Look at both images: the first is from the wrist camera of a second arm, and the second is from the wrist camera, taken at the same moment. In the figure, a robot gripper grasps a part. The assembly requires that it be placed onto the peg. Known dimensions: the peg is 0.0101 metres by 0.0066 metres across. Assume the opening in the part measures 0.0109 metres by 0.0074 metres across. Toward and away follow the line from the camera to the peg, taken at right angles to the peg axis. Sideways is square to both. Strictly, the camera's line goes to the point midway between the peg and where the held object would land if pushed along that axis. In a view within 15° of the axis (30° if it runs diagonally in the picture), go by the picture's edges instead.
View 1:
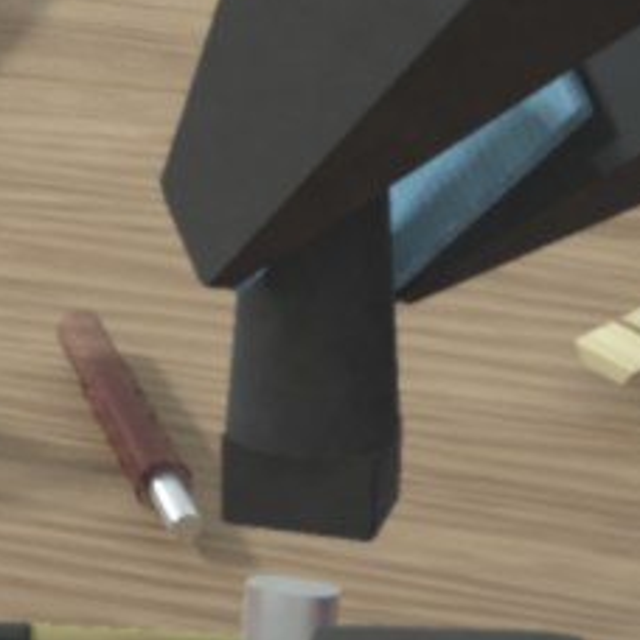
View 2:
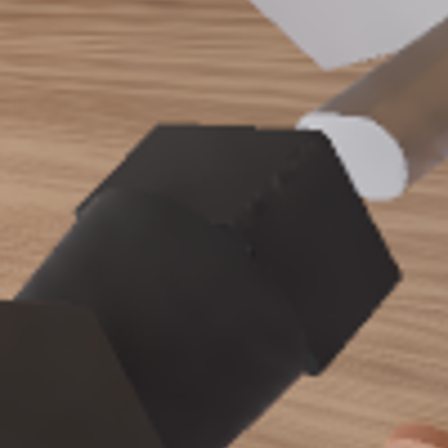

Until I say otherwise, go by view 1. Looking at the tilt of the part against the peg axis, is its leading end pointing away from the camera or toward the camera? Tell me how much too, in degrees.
Away, 11°
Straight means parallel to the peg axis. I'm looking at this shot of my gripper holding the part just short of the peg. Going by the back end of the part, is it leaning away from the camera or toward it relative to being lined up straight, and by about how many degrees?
Toward the camera, 11°
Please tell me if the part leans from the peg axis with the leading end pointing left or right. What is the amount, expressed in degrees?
Right, 3°
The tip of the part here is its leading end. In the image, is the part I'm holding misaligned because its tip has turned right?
Yes
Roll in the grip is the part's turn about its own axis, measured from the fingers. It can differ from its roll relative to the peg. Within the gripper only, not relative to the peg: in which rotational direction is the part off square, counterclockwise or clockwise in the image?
Counterclockwise
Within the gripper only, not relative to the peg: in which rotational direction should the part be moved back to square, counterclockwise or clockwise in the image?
Clockwise
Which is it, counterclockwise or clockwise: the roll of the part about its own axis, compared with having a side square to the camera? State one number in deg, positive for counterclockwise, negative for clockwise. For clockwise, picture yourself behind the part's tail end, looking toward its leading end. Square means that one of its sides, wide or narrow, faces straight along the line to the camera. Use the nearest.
-15
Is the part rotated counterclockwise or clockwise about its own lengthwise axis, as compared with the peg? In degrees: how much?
Counterclockwise, 2°
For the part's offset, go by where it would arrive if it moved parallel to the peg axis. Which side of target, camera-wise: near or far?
Far.
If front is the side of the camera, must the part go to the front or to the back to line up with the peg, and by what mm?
To the front, 1.0 mm.
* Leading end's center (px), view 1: (311, 510)
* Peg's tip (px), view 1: (293, 585)
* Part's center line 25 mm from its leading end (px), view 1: (316, 280)
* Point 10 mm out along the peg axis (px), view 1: (300, 493)
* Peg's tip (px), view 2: (349, 156)
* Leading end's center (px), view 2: (277, 197)
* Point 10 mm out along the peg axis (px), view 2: (254, 226)
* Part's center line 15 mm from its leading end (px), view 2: (140, 348)
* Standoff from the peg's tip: 8.1 mm
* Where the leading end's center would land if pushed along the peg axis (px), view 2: (354, 141)
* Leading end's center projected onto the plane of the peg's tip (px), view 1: (305, 584)
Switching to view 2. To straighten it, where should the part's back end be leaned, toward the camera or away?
It should be leaned toward the camera.
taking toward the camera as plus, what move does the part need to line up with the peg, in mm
-1.4 mm
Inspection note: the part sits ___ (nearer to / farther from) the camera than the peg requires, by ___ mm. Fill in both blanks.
Nearer to, 1.4 mm
